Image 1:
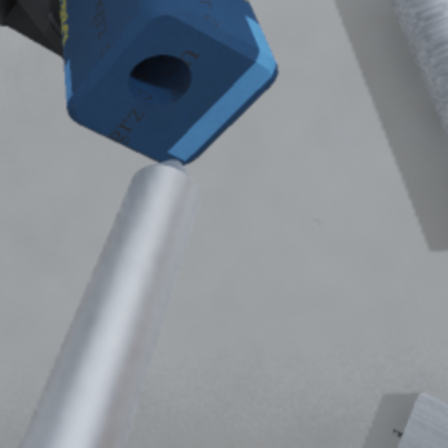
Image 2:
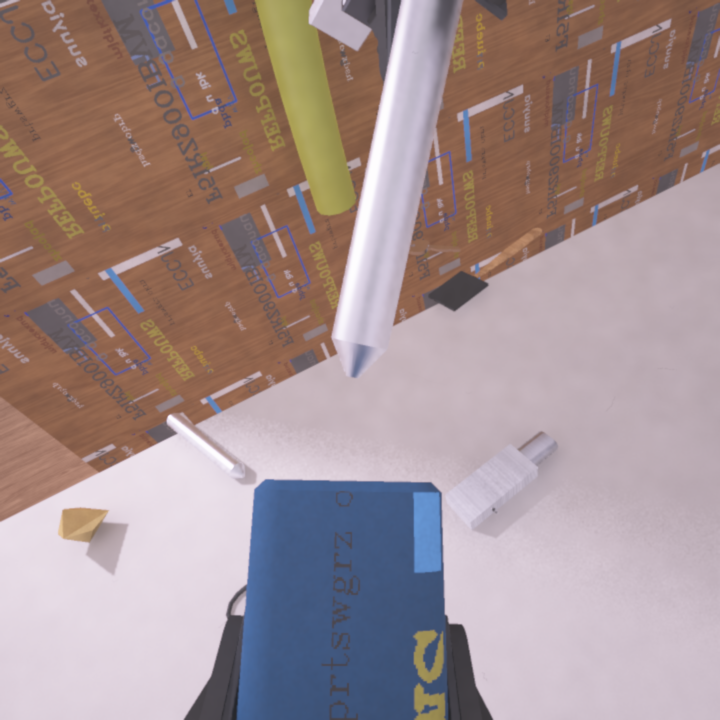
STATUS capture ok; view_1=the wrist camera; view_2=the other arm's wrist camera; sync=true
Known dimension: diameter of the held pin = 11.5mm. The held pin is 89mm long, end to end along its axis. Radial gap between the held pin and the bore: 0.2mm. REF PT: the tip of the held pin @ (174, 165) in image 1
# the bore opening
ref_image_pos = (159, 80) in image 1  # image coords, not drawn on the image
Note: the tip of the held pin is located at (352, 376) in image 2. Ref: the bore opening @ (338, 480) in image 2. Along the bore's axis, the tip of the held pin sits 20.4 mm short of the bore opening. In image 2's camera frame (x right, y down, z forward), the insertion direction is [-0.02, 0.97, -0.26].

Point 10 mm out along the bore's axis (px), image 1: (167, 114)
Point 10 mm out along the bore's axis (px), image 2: (339, 427)
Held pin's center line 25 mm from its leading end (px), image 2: (378, 253)
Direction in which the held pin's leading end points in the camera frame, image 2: [-0.21, 0.98, 0.07]
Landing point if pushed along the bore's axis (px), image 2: (350, 481)
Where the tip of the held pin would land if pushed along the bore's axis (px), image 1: (158, 91)
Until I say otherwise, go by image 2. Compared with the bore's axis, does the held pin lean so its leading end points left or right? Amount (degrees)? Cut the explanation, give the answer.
10° left
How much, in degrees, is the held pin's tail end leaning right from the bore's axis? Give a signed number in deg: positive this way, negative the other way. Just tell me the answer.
10
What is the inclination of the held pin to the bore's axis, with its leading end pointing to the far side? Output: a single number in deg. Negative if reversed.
19
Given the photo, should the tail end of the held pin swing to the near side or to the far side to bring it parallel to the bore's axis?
Far side
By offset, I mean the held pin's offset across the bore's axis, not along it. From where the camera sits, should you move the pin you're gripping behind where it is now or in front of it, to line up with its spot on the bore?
In front
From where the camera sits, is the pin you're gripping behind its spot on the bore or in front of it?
Behind
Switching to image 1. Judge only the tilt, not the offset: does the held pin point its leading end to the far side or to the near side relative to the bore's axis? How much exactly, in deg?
7° to the far side
